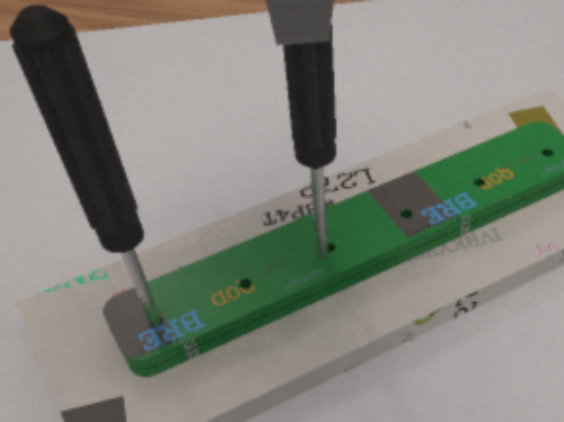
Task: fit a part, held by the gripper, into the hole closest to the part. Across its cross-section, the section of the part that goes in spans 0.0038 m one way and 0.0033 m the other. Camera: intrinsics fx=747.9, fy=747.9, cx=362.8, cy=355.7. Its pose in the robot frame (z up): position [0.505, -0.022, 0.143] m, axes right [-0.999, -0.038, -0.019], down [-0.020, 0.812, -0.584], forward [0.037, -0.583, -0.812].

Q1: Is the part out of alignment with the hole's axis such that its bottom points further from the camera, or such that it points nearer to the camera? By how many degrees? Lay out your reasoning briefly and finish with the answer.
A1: If it were straight, the part would be seen about 44° from end-on
It's seen about 43° from end-on
Its top leans 44 - 43 = 1° nearer to the camera, so its bottom points further from the camera
Answer: further, 1°
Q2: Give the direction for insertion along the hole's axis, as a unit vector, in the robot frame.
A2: [0.00, 0.00, -1.00]
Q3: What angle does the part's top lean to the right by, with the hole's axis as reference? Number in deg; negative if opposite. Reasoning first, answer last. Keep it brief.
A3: Bottom at (322, 255)
50 mm back along its center line: (313, 124)
If it were straight, that would be at (310, 123)
The difference has a component of 2.6 px to the right
At about 3.82 px/mm, that's 2.6 / 3.82 = 0.7 mm
Its top leans asin(0.7 / 50) = 1° that way, so its bottom points to the left
Answer: 1
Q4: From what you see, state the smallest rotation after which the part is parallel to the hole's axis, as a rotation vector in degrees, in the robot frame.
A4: [0, 1, 0]
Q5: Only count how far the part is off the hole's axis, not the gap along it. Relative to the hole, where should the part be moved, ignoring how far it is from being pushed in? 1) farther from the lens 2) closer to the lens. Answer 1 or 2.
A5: 1
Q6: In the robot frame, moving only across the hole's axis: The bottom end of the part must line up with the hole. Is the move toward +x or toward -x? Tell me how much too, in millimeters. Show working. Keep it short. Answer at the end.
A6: Move to the right ≈ 2.1 mm, along [-0.99, -0.13, 0.00]
Move further from the camera ≈ 3.7 mm, along [0.13, -0.99, 0.00]
x: 2.1 × -0.99 + 3.7 × 0.13 = -1.6 mm
Answer: -x, 1.6 mm
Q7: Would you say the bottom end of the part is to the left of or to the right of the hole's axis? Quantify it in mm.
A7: left, 2.1 mm
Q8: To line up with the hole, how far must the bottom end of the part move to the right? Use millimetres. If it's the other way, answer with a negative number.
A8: 2.1
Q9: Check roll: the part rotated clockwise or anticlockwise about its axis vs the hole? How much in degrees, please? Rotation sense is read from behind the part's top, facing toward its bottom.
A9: Can't tell exactly from this view: probably between 16° clockwise and 36° anticlockwise. A closer look or another angle would help.
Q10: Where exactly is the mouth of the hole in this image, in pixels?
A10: (328, 247)
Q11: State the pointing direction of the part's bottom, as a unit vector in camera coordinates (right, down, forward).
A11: [0.00, 0.58, 0.82]
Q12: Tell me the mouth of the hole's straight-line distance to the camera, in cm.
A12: 24.2 cm
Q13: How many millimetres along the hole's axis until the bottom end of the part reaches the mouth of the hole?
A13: 0.4 mm
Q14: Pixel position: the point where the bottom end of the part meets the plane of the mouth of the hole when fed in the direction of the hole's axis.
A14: (322, 256)
